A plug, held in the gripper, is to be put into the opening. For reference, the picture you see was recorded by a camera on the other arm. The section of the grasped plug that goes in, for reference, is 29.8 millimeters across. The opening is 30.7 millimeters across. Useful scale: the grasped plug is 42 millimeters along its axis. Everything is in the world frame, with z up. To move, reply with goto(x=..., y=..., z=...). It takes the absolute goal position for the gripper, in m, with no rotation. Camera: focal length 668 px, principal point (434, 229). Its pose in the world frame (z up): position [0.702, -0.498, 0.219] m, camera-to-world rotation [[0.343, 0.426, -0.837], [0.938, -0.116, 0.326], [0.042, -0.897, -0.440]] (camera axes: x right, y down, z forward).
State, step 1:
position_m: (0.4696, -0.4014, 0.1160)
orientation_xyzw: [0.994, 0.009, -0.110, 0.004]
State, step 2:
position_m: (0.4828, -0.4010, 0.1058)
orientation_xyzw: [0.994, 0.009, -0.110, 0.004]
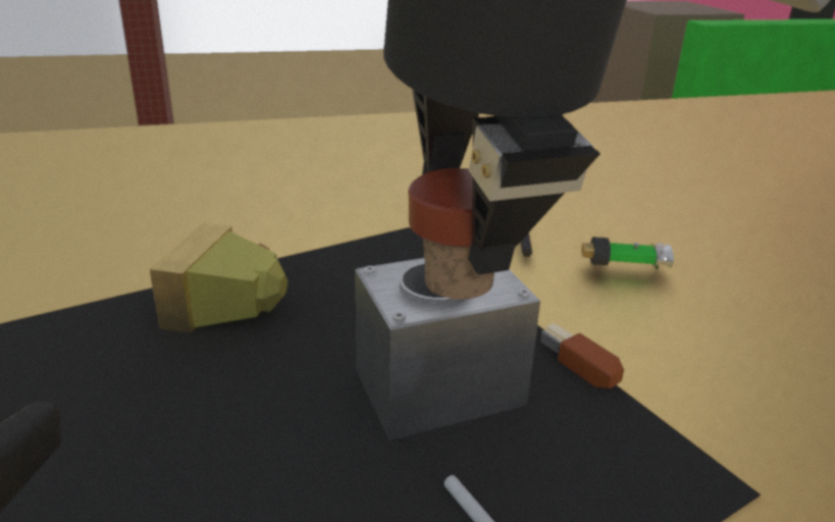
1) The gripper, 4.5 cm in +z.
goto(x=0.4828, y=-0.4010, z=0.1508)
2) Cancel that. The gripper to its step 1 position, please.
goto(x=0.4696, y=-0.4014, z=0.1160)
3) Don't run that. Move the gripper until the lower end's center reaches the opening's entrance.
goto(x=0.4601, y=-0.4021, z=0.0937)
